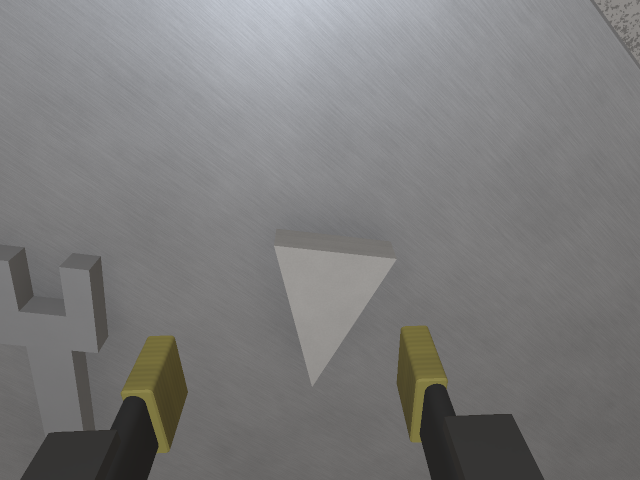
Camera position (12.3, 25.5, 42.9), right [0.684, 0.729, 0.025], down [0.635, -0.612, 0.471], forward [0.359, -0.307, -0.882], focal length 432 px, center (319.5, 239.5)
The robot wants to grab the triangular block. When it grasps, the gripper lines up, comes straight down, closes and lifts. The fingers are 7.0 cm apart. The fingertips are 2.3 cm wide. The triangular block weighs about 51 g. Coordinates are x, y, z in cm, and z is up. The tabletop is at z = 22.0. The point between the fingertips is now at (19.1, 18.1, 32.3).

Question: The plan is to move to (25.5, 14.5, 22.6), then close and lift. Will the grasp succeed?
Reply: Yes.

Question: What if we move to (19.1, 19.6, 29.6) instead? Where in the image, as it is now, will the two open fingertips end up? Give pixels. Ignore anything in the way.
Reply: (226, 290) and (416, 282)

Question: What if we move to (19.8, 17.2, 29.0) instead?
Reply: (203, 326) and (376, 319)
